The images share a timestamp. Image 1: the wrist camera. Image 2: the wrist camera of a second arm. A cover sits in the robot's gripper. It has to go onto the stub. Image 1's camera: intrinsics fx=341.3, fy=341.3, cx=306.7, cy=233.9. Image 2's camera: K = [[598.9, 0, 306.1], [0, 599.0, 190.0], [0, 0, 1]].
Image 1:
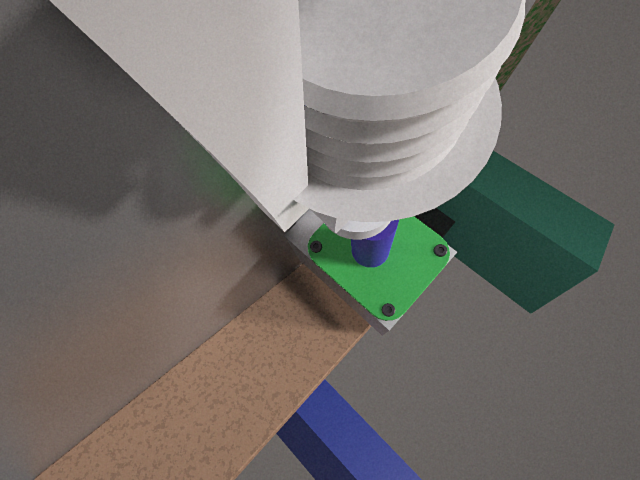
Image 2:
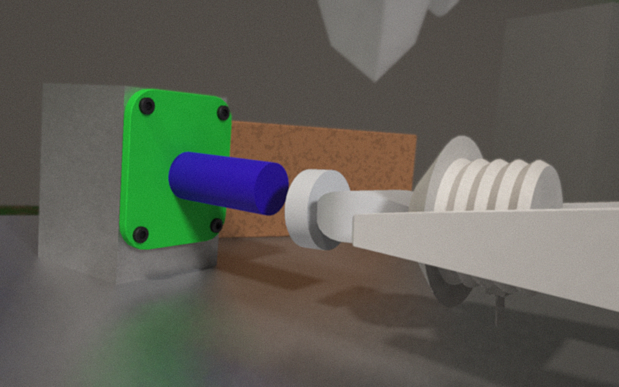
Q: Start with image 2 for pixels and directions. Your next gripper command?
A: Swing the cover's tail end 4° down in the image, pivoting on its leading end. Move the cover 0.004 m up in the image and 0.004 m toward the camera. Then push it straight on.
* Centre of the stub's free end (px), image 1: (373, 217)
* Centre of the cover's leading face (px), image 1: (356, 202)
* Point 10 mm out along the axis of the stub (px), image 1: (375, 205)
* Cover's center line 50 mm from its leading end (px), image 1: (369, 91)
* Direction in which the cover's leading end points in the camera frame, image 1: [0.09, 0.27, 0.96]
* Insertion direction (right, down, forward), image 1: [0.14, 0.32, 0.94]
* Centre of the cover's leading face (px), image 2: (308, 208)
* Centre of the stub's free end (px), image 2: (272, 189)
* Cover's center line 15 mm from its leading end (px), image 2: (351, 212)
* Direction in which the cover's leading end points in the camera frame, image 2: [-0.81, -0.05, 0.59]
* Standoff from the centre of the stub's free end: 0.012 m
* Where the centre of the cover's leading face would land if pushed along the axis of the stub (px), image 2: (278, 203)
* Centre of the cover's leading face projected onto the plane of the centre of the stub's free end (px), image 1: (356, 216)
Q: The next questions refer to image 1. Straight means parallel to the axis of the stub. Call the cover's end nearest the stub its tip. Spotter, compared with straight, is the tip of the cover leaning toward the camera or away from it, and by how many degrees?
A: Away from the camera, 3°
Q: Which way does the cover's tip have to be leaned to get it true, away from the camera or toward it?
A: Toward
